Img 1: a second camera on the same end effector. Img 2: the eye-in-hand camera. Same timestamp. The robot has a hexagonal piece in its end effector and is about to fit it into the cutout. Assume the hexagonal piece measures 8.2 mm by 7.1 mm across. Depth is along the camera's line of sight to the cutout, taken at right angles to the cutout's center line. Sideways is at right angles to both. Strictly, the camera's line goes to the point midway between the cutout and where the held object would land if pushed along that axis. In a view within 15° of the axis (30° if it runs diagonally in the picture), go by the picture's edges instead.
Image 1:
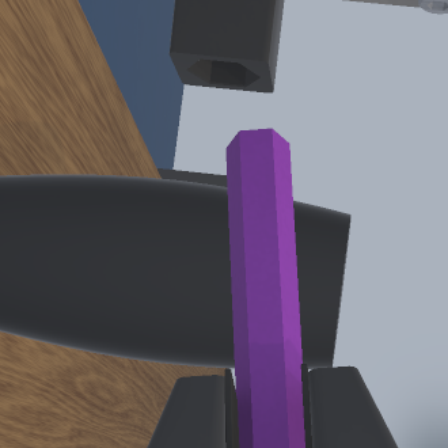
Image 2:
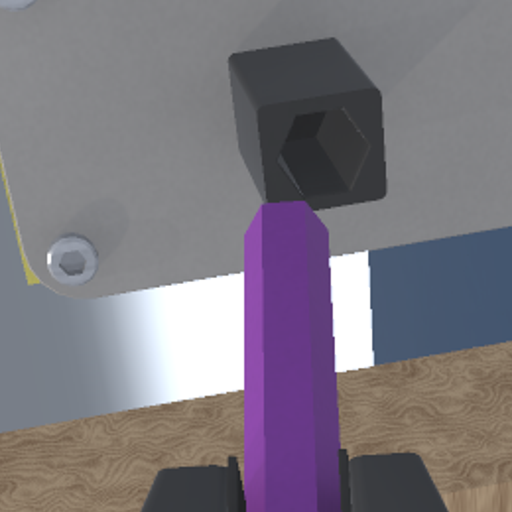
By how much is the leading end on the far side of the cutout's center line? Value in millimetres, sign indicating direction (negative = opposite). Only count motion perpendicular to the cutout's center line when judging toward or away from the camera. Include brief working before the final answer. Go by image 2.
Image 2: leading end at (286, 232), cutout at (323, 153)
Image 1: leading end at (257, 146), cutout at (223, 73)
Let g be the gap along the axis, d the offset away from image 2's camera, and s the offset to the right in image 2
s ≈ -6.9 mm
In image 2 it looks 3.9 mm out along the axis: 0.36 g + 0.93 d + 0.06 s = 3.9
In image 1 it looks 7.7 mm out along the axis: 0.95 g - 0.28 d + 0.17 s = 7.7
Solving: g = 9.6 mm, d = 0.9 mm
Answer: +0.9

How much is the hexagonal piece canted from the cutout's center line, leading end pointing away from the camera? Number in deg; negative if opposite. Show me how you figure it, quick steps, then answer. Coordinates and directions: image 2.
Leading end at (286, 232)
30 mm back along its center line: (292, 464)
If it were straight, that would be at (352, 370)
The difference has a component of 62.4 px farther from the camera
At about 10.73 px/mm, that's 62.4 / 10.73 = 5.8 mm
Its tail end leans asin(5.8 / 30) = 11° that way, so its leading end points closer to the camera
Answer: -11

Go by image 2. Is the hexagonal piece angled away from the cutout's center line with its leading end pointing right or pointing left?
Right
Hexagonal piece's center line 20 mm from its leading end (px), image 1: (265, 292)
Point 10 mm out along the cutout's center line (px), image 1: (214, 151)
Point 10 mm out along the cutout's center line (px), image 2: (344, 187)
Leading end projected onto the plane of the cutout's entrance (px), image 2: (269, 198)
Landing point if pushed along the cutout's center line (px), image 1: (266, 67)

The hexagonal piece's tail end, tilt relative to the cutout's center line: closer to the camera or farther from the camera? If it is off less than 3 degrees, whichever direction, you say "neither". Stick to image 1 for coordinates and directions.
Closer
